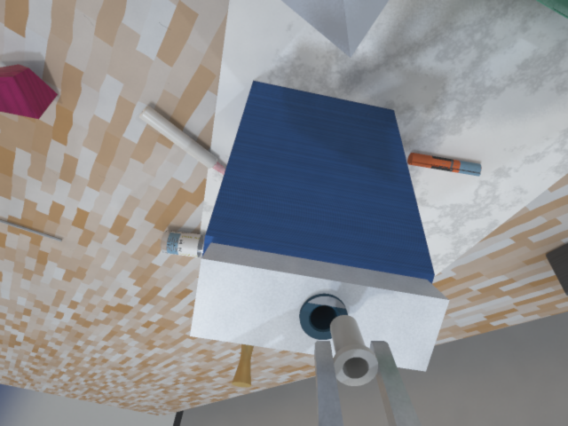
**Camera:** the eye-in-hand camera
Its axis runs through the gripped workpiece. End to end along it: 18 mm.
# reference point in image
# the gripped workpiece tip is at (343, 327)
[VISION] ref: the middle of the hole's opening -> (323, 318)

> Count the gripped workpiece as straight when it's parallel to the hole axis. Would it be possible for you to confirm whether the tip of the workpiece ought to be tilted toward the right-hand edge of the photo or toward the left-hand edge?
It ought to be tilted toward the left-hand edge.

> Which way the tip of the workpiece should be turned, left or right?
It should be turned to the left.

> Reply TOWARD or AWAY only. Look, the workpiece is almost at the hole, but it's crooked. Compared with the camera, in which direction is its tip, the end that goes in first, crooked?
TOWARD

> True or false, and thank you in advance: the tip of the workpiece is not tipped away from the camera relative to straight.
True

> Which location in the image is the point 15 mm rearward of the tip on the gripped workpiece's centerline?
(353, 359)

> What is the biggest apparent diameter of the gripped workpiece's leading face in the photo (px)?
28 px

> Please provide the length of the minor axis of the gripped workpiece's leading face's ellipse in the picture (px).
24 px

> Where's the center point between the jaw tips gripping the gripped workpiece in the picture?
(349, 345)

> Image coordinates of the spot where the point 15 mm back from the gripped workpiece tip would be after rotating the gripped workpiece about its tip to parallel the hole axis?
(354, 356)

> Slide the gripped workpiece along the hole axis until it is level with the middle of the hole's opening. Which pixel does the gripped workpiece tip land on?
(340, 316)
